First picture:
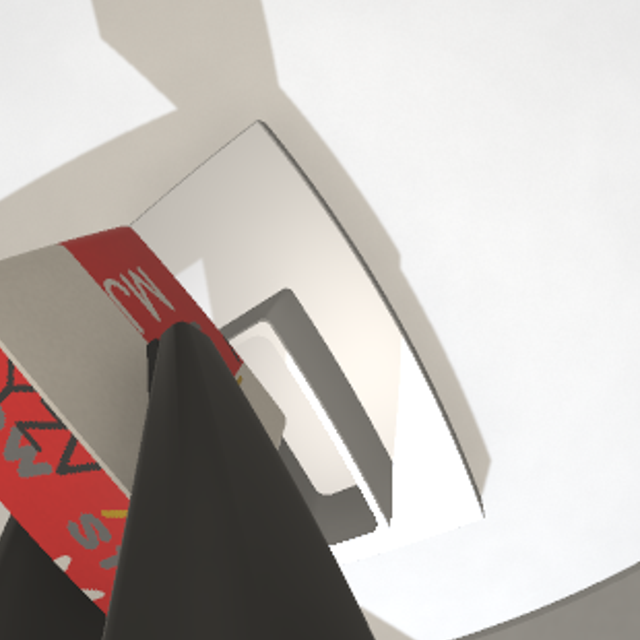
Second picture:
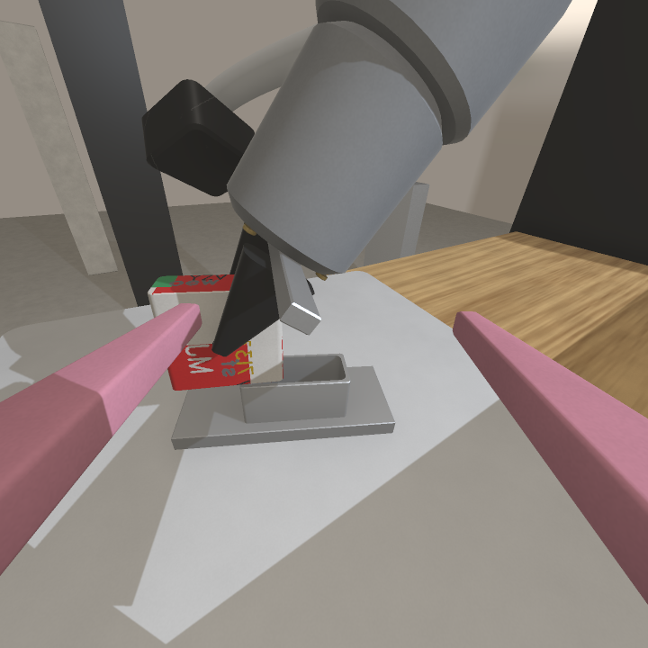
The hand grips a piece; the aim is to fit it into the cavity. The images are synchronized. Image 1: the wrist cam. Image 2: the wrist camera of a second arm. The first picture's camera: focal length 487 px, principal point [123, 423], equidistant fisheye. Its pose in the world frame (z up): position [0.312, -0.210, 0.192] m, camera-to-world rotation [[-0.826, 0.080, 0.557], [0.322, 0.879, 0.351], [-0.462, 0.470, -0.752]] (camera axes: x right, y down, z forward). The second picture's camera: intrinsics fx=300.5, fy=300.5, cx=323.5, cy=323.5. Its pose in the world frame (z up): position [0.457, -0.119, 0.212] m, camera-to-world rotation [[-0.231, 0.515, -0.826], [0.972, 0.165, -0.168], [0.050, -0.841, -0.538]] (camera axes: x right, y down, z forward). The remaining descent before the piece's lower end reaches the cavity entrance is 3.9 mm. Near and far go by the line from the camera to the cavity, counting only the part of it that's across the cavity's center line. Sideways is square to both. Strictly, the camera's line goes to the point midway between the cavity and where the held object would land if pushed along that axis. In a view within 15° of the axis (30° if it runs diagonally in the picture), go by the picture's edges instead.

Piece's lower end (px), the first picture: [177, 348]
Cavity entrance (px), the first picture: [290, 455]
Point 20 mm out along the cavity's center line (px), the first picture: [269, 512]
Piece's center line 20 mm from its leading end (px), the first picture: [137, 387]
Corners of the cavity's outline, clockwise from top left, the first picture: [186, 375], [263, 329], [382, 529], [306, 553]
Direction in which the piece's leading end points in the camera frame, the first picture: [0.42, -0.45, 0.78]
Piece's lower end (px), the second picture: [230, 373]
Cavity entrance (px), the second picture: [295, 368]
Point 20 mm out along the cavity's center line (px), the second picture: [295, 338]
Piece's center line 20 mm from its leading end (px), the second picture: [226, 340]
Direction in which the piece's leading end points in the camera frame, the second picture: [-0.05, 0.87, 0.49]
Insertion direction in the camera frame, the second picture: [-0.05, 0.84, 0.54]
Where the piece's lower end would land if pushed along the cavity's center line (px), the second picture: [231, 379]
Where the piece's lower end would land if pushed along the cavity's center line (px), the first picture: [184, 341]
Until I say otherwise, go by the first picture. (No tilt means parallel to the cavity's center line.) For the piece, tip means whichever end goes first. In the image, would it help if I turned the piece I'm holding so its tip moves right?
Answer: Yes
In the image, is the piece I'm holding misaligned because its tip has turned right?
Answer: No
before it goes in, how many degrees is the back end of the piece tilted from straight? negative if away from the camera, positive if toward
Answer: +2°
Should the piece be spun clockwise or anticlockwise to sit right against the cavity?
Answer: clockwise
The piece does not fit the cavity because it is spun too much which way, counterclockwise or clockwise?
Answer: counterclockwise
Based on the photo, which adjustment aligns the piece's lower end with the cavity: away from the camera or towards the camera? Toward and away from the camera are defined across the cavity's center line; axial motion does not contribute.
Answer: Away
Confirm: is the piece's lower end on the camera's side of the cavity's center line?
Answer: Yes
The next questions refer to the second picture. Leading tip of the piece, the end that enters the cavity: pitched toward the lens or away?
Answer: Toward the lens
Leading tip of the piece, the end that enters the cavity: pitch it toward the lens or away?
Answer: Away
